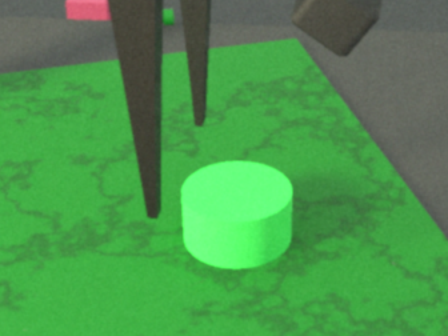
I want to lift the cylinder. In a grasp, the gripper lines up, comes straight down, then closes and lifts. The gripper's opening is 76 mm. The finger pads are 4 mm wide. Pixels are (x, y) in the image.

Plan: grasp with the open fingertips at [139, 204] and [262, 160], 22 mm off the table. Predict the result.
It slips out as the fingers close.
